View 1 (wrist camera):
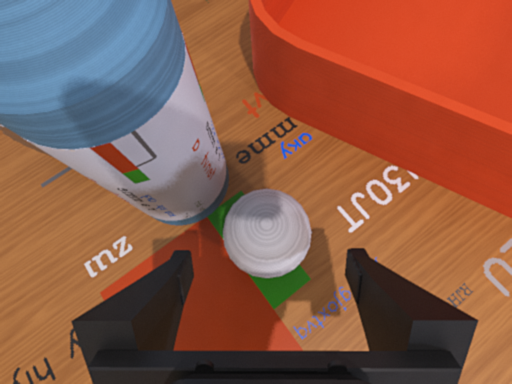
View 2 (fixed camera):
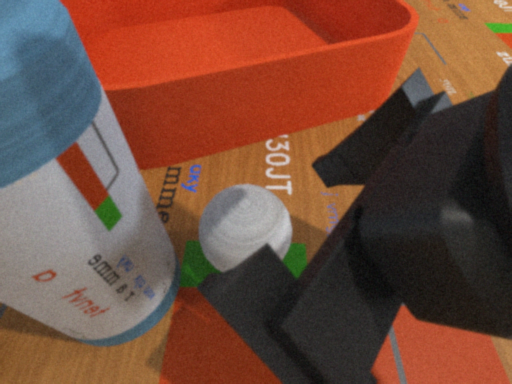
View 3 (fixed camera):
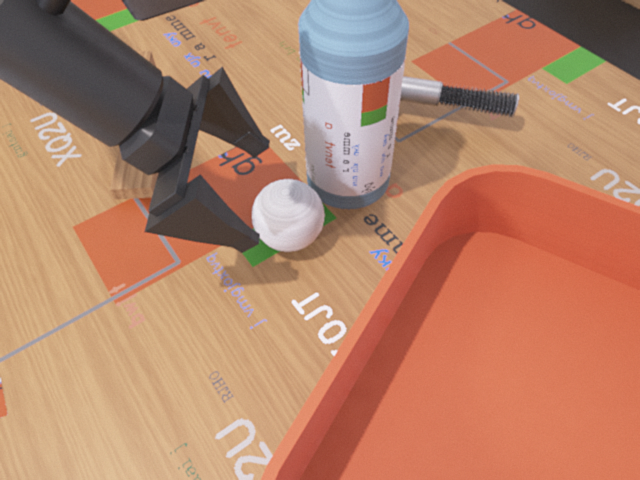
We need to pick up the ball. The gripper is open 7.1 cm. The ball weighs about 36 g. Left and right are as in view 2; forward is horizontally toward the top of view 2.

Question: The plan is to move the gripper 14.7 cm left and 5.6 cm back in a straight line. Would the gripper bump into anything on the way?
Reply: Yes
